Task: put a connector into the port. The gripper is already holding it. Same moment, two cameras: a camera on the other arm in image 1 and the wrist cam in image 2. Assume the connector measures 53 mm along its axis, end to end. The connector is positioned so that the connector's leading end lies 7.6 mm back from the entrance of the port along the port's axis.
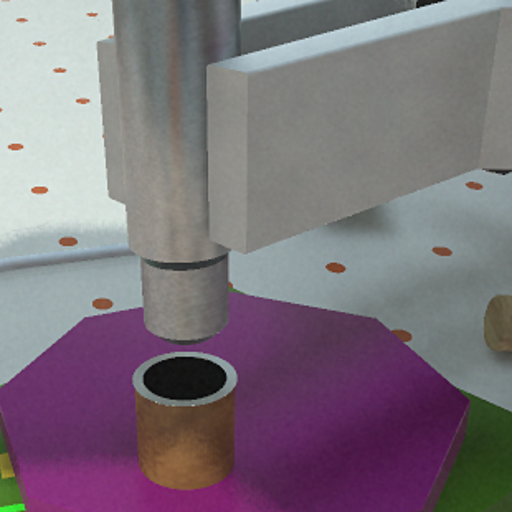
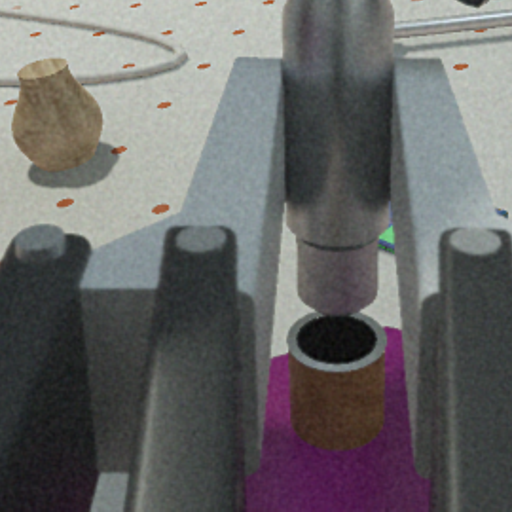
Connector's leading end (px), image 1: [186, 330]
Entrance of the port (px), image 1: [184, 377]
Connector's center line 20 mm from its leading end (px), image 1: [182, 196]
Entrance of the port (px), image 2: [336, 338]
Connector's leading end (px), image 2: [337, 300]
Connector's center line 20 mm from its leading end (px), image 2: [337, 182]
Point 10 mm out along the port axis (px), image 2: [336, 283]
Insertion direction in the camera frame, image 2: [0.02, 0.92, 0.38]
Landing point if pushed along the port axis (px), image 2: [337, 341]
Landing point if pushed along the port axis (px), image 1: [187, 375]

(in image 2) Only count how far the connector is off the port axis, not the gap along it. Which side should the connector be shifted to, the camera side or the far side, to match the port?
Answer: The far side, 1 mm.

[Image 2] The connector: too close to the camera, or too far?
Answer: Too close

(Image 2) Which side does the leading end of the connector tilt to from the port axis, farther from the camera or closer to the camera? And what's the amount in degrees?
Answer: 0 degrees
